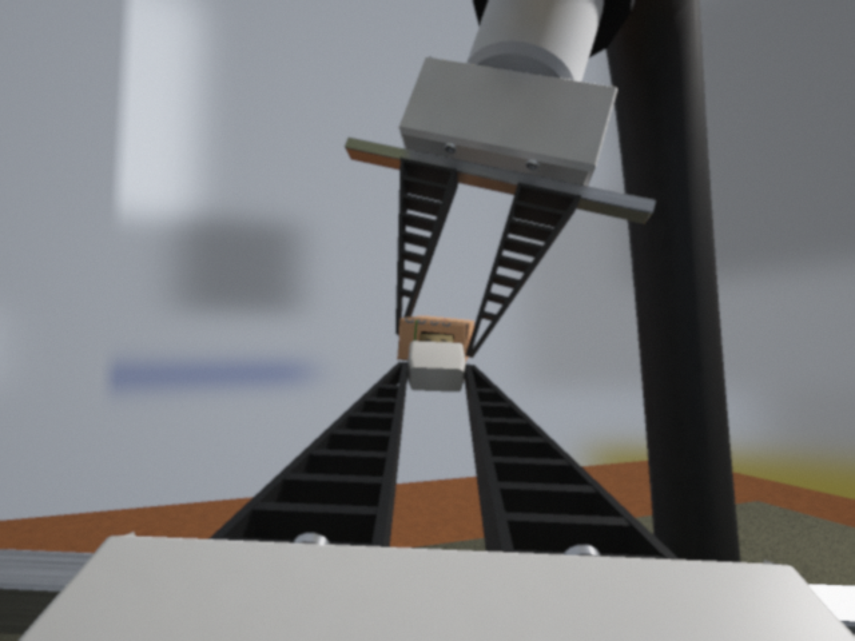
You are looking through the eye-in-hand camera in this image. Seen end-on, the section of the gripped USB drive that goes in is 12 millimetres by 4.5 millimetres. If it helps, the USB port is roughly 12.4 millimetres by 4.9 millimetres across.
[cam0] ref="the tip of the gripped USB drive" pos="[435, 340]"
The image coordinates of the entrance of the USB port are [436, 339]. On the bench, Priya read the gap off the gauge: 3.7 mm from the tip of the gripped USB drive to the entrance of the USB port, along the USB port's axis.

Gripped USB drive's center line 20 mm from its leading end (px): [436, 363]
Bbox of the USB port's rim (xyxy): [419, 330, 454, 347]
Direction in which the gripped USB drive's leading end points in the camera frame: [0.02, -0.33, 0.94]
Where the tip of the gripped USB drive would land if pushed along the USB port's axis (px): [437, 339]
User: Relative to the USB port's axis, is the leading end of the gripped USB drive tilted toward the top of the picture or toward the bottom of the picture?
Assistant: Up
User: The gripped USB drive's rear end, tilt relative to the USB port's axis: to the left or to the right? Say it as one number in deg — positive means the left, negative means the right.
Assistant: -8
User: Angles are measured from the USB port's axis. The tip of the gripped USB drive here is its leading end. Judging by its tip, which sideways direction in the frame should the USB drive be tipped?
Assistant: Right
